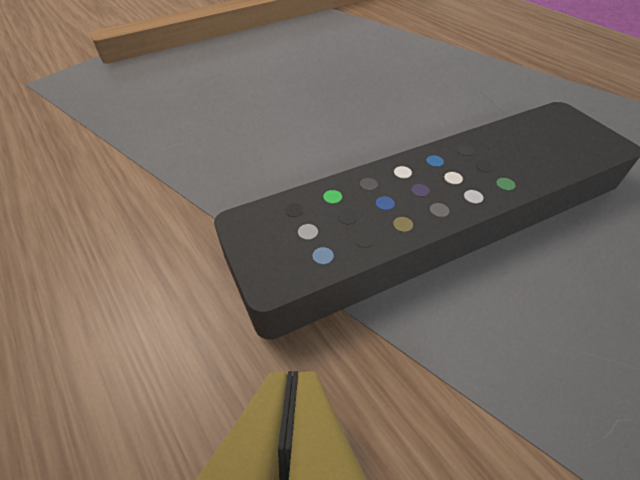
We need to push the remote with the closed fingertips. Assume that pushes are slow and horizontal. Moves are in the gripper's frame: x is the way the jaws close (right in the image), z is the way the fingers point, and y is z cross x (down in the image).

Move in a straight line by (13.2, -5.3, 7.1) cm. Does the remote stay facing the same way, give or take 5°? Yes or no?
Yes

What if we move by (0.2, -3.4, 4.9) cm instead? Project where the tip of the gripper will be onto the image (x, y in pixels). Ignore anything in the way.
(302, 237)

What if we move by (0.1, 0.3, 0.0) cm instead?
(297, 405)

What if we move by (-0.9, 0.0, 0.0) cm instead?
(262, 396)

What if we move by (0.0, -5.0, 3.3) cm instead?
(295, 200)
